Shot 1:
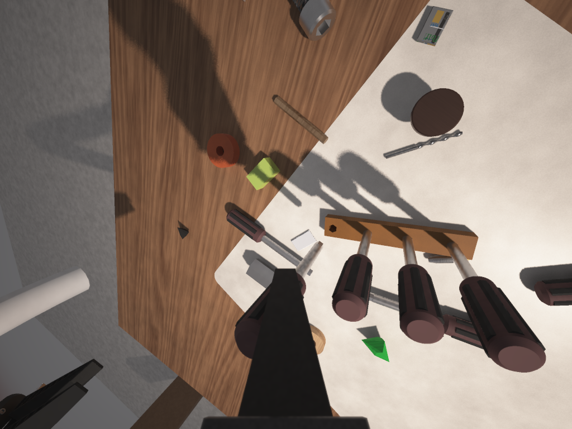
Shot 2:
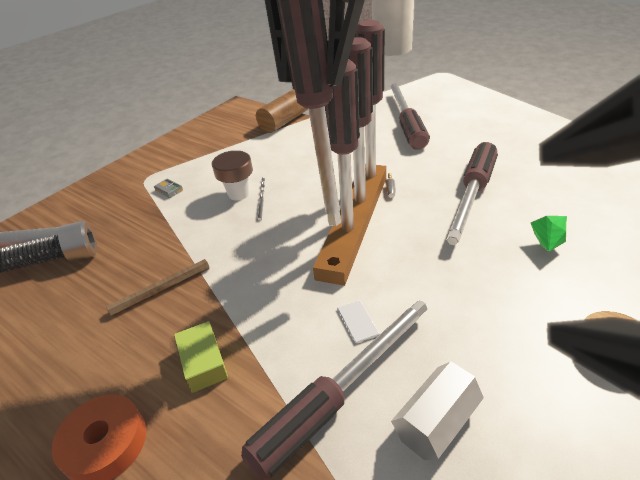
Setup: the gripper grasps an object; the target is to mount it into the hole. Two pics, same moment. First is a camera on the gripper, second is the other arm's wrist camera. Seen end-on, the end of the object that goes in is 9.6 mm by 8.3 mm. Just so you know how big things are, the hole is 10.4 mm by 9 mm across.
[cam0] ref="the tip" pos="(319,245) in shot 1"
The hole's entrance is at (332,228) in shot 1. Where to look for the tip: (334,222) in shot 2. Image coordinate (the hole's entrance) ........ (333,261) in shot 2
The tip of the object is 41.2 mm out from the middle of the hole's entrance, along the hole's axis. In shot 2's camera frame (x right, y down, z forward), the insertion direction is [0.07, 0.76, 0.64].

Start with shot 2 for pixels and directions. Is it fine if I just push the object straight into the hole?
No. Swing the object's back end 4 degrees to the right and 4 degrees toward the viewer, pivoting on its tip. Move the object 0.003 m to the left and 0.006 m away from the viewer. Then slide it straight in.
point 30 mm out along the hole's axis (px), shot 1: (326,237)
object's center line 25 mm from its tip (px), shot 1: (313,253)
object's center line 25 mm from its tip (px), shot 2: (329,191)
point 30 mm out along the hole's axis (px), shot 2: (331,230)
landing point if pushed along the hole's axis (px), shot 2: (338,266)
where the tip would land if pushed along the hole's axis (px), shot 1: (328,231)
